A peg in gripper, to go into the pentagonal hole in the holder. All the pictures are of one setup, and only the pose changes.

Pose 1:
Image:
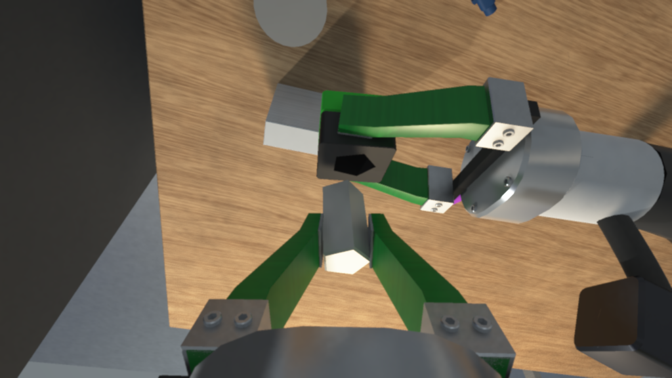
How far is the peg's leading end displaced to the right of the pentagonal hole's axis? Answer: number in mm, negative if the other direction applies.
-6.7
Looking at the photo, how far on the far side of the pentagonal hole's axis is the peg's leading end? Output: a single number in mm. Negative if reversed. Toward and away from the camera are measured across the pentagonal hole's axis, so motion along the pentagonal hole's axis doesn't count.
7.6
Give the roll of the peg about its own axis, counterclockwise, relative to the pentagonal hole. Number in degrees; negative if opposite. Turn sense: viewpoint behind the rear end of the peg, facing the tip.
7.6
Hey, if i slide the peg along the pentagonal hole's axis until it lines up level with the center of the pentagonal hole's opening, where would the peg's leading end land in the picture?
(341, 172)
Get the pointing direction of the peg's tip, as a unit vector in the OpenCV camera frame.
[-0.04, -0.71, 0.70]
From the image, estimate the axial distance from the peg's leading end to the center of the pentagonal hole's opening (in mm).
13.7 mm

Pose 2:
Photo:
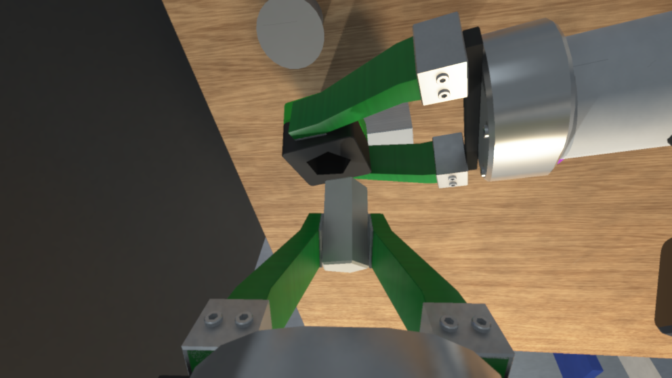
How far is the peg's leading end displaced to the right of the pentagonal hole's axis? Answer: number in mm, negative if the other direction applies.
7.6
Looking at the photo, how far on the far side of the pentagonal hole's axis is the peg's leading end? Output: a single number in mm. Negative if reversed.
2.5
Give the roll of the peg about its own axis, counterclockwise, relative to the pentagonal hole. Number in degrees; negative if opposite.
-18.5
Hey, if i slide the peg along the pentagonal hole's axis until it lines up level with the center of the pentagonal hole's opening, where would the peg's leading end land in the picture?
(343, 166)
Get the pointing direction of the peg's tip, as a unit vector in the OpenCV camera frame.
[0.02, -0.89, 0.45]
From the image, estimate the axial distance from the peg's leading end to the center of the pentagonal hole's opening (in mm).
12.0 mm

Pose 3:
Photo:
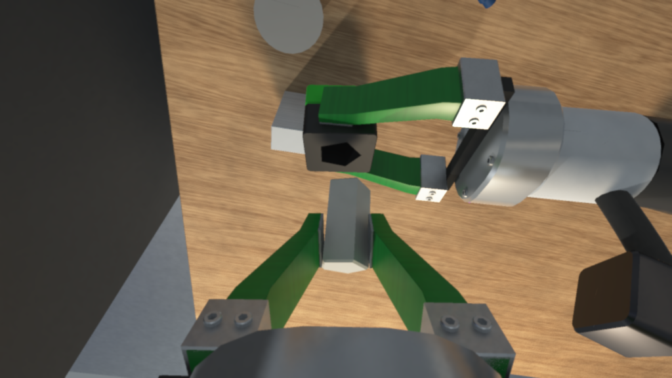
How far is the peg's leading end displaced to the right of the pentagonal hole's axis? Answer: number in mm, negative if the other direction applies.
5.0
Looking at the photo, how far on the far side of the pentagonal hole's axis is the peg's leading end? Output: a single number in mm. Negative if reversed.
-0.1
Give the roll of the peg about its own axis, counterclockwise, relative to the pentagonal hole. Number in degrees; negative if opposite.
-2.7
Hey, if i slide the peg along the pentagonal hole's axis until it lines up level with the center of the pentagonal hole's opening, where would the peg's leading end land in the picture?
(348, 154)
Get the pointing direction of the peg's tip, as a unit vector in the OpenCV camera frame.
[0.08, -0.88, 0.48]
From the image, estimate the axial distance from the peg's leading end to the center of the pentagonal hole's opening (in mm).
20.6 mm

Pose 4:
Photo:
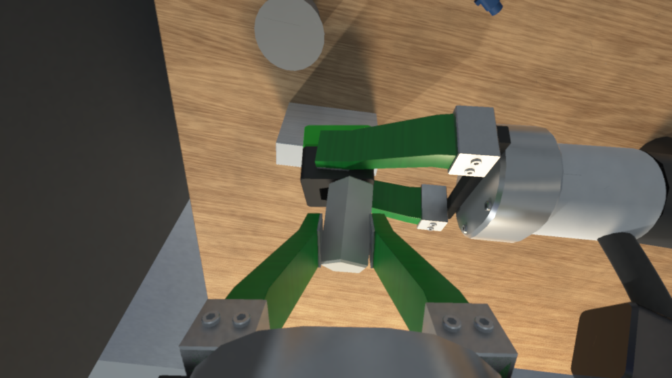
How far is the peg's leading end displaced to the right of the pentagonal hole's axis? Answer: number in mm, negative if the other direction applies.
7.7
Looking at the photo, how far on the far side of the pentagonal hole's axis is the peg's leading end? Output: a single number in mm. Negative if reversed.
-13.2
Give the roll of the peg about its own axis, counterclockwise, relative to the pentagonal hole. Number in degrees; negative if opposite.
25.2
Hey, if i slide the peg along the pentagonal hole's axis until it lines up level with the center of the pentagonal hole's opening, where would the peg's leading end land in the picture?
(351, 183)
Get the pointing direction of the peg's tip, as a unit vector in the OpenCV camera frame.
[0.11, -0.89, 0.45]
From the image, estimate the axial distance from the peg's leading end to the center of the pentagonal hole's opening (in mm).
1.3 mm
